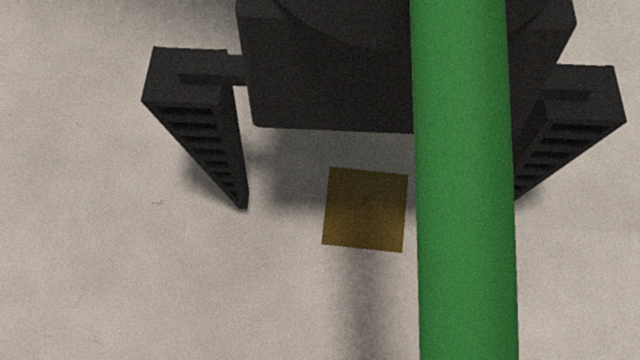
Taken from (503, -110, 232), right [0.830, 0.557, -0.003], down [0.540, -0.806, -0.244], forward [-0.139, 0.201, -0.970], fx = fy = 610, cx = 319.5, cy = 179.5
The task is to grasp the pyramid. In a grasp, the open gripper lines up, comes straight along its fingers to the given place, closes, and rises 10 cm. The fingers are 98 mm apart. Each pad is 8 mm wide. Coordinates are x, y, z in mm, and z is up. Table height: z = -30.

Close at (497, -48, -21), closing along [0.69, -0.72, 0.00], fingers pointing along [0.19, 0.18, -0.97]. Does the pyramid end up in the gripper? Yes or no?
No

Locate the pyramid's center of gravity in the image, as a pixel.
(366, 206)
